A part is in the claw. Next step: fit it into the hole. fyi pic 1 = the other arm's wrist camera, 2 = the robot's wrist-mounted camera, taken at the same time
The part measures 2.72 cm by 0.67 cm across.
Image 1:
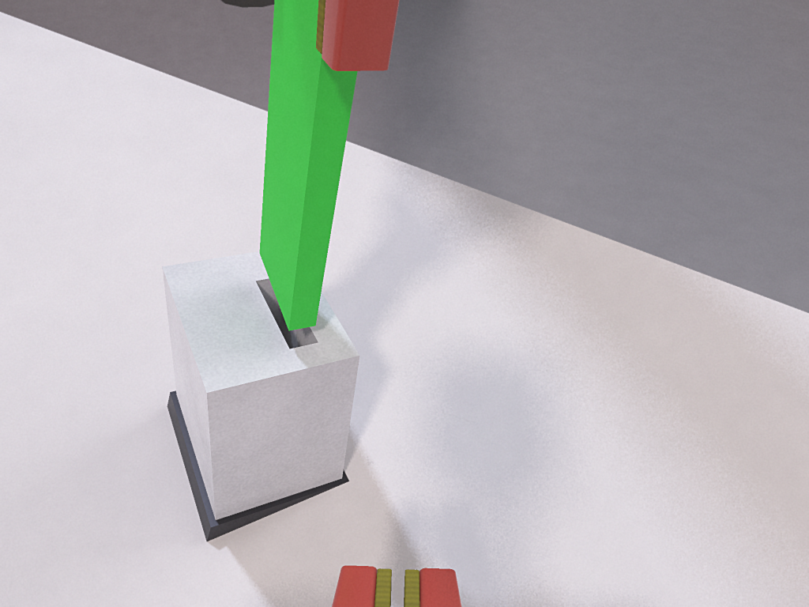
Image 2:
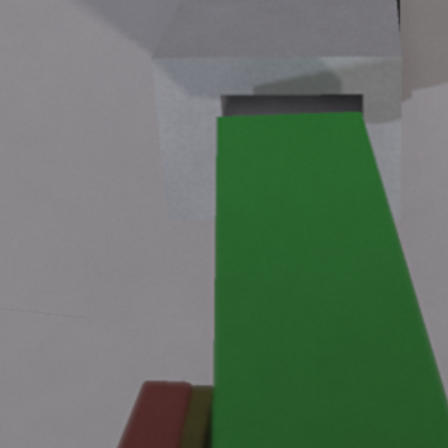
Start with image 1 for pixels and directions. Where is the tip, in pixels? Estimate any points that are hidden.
(286, 288)
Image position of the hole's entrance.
(285, 310)
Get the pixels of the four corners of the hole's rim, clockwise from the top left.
(255, 280), (281, 276), (318, 342), (289, 349)
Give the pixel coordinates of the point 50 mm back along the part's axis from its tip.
(304, 115)
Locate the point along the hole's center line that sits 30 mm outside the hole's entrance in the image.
(289, 212)
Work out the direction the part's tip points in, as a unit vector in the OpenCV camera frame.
[-0.20, 0.67, 0.71]
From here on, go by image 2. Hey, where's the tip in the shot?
(289, 129)
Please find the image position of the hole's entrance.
(292, 111)
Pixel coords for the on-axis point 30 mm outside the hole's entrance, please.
(279, 196)
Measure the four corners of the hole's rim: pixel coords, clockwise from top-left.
(220, 94), (363, 94), (363, 127), (222, 128)
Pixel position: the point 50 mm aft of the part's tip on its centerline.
(313, 303)
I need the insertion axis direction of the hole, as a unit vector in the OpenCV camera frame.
[0.02, -0.37, 0.93]
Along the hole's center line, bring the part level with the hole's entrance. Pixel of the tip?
(292, 111)
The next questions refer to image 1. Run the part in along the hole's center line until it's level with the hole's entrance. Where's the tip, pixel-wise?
(285, 310)
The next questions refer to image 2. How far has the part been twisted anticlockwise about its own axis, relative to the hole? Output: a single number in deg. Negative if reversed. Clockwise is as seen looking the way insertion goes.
-2.4
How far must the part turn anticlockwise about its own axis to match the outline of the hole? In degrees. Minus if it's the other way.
2.4
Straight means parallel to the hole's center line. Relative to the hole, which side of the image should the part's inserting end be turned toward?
Right
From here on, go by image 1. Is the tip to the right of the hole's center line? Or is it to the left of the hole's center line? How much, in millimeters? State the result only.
0.0 mm
